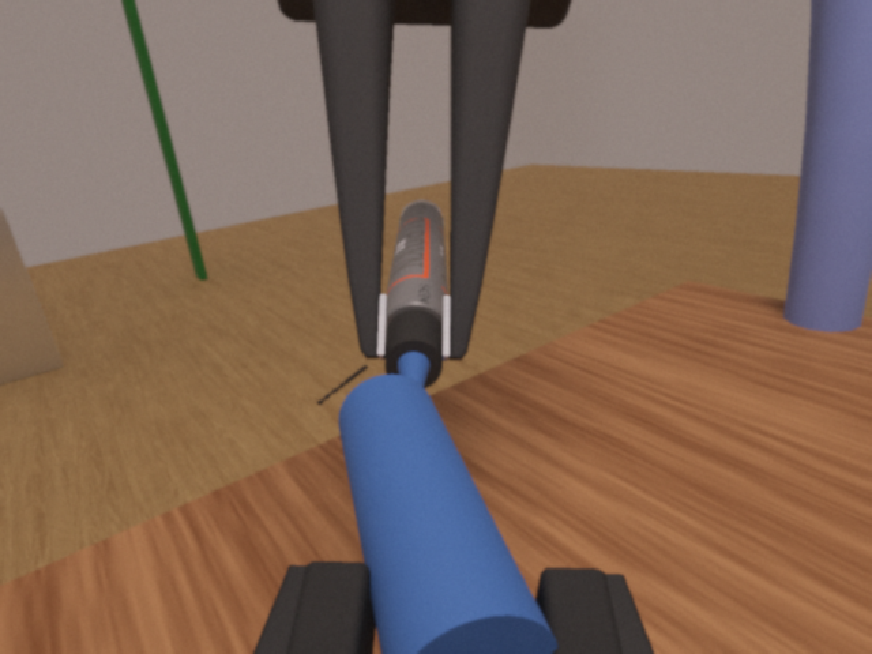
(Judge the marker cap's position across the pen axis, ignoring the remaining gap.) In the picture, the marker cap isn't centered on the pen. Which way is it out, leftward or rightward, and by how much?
Leftward, 4.7 mm

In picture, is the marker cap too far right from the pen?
No

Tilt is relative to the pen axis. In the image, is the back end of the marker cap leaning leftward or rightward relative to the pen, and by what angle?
Rightward, 14°

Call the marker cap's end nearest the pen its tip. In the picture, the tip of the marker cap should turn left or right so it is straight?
right

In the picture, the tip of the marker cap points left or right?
left

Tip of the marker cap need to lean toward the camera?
Yes

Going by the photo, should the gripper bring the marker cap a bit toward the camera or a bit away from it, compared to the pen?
A bit away from the camera, 1.3 mm.

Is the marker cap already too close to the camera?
Yes

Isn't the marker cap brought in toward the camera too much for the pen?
Yes
